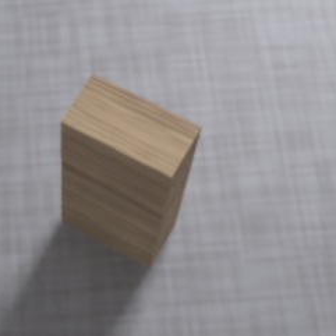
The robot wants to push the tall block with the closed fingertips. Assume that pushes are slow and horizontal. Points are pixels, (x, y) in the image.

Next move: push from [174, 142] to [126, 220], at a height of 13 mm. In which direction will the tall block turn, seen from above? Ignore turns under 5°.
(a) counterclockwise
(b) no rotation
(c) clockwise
c
